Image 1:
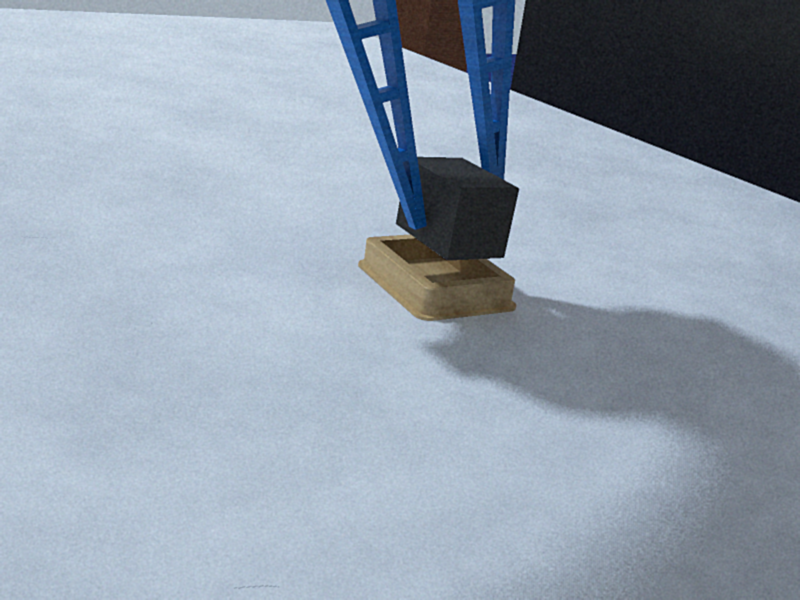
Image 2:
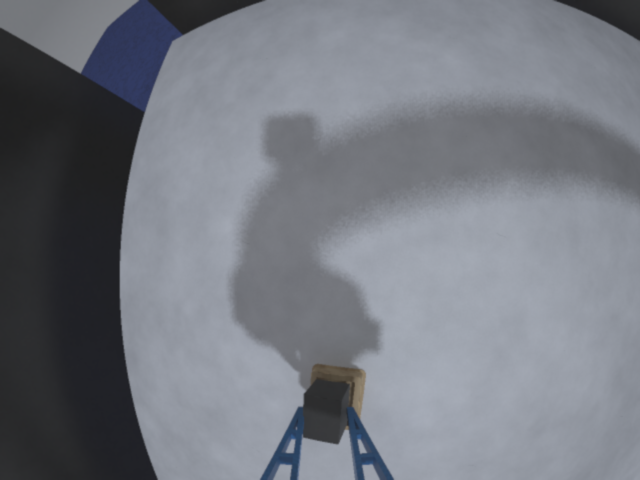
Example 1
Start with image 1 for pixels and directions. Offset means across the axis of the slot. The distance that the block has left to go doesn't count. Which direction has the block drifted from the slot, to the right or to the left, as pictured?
It has drifted to the right.

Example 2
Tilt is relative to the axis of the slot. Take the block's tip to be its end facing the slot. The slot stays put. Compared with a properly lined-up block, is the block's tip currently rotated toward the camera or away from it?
The tip is rotated 2° toward the camera.

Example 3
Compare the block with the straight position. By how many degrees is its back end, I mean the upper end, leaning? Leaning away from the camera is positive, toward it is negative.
+2°

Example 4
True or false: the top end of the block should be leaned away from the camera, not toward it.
False

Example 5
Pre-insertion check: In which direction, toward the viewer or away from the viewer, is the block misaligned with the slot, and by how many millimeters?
Toward the viewer, 4.2 mm

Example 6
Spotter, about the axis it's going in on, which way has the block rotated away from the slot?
Counterclockwise

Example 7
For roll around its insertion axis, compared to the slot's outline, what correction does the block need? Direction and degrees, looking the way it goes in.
Clockwise 2°

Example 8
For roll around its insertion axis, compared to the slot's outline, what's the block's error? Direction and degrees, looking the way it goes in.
Counterclockwise 2°

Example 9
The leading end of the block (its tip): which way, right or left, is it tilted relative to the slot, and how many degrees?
Left, 2°
